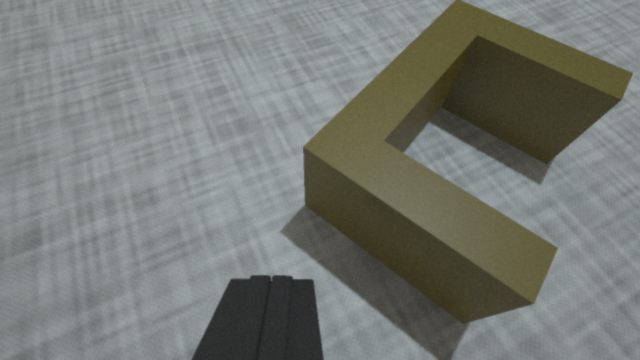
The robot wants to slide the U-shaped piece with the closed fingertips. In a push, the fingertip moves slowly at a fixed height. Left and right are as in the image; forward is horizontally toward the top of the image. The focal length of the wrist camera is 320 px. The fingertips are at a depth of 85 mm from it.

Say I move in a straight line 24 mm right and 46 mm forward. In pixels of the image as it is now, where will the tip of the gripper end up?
(353, 158)

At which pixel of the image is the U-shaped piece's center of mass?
(439, 131)

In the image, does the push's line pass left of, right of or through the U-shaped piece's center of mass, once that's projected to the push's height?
Left of it

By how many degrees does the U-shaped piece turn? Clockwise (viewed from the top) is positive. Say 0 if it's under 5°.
12

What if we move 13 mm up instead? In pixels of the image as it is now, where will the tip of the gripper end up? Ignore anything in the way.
(267, 291)

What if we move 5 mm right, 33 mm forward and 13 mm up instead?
(294, 169)
